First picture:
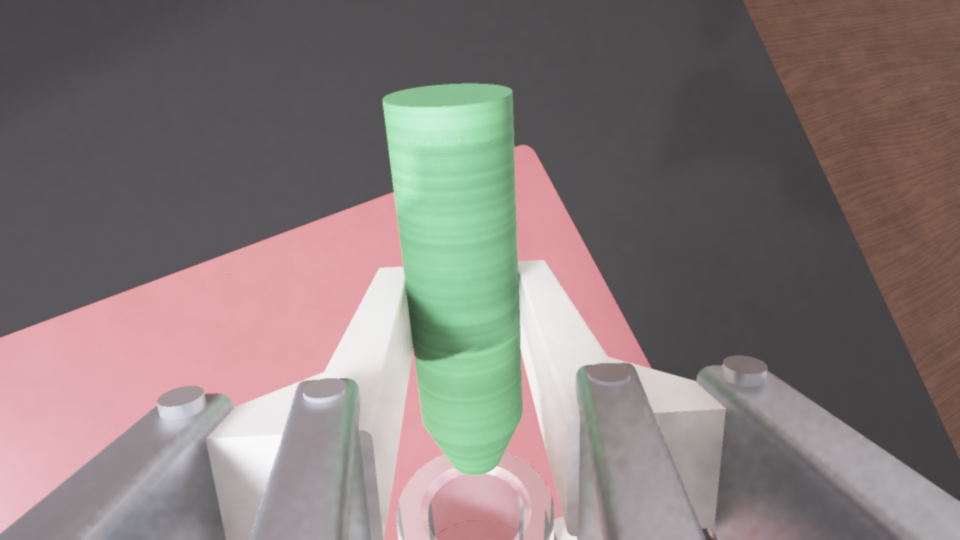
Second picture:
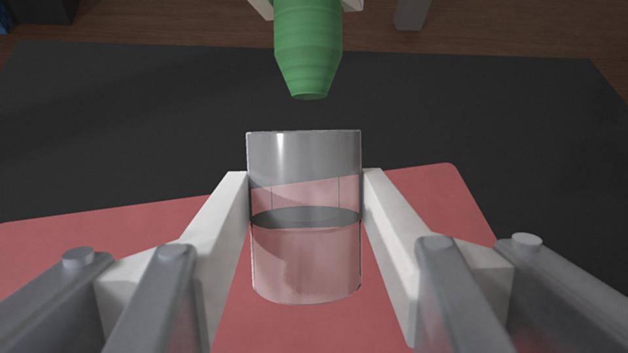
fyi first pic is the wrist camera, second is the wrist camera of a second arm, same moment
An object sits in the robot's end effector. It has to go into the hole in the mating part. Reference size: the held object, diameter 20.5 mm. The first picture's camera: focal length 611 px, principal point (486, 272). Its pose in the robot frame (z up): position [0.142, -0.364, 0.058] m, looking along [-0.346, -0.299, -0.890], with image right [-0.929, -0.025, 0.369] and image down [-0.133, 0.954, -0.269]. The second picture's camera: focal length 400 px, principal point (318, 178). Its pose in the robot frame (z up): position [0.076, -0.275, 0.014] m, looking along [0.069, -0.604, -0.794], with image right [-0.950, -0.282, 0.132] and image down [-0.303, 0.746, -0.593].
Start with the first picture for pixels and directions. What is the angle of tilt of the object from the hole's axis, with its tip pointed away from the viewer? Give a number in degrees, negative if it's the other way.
-6
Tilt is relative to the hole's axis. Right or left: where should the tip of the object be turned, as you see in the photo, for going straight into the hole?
left
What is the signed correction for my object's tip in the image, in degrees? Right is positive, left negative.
-2°
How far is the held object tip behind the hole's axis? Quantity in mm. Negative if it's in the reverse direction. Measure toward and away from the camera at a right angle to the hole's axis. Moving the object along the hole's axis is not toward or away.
4.4
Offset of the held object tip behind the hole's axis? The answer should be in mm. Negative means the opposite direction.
4.4
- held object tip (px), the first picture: (476, 457)
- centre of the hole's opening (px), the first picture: (475, 506)
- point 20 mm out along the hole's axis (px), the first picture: (472, 440)
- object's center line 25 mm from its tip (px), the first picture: (468, 358)
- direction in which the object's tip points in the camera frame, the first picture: [0.05, 0.90, 0.43]
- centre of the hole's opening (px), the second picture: (303, 130)
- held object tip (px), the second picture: (309, 96)
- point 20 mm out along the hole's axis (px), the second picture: (301, 61)
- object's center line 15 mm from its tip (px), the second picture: (308, 46)
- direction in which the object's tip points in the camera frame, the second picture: [0.02, 1.00, 0.02]
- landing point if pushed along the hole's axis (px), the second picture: (310, 130)
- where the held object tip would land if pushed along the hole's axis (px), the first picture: (477, 489)
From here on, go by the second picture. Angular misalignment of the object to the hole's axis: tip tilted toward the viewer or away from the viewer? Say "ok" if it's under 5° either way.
toward
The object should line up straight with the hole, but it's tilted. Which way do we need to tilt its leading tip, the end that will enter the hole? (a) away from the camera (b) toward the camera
a
